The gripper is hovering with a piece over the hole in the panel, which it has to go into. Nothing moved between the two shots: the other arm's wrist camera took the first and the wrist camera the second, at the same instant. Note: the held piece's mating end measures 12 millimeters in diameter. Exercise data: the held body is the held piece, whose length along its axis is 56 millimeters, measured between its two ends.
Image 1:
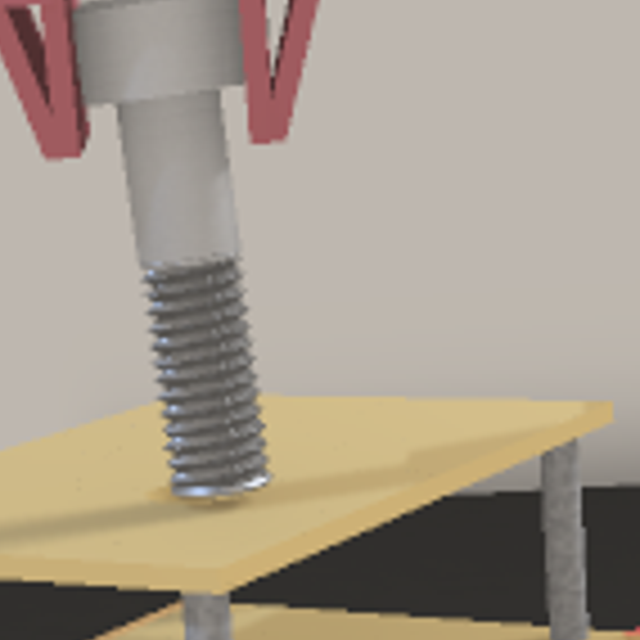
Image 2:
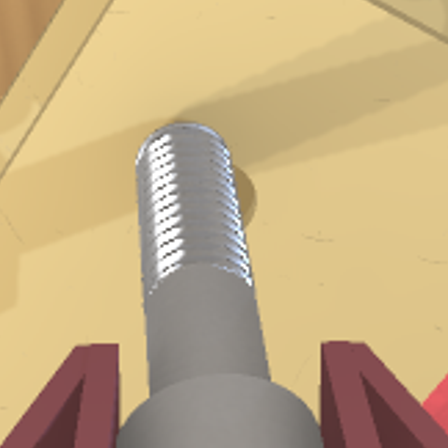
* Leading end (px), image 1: (221,488)
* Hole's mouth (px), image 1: (201,491)
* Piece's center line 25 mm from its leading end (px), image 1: (191,269)
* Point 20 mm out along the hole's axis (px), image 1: (188,320)
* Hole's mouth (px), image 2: (204,202)
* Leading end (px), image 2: (183,159)
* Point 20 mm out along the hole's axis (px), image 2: (209,310)
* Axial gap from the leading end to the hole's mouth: 1.6 mm
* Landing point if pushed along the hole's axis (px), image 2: (183,152)
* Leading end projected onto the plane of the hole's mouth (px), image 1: (223,502)
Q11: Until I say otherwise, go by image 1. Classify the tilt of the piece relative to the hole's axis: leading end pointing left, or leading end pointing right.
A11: Right
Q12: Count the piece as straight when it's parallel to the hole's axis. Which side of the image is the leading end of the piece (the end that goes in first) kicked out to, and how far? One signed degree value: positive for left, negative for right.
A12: -3°
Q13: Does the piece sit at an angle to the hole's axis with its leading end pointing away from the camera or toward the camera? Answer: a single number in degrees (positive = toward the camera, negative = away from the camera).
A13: 1
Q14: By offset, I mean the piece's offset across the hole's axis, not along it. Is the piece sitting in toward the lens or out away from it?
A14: in
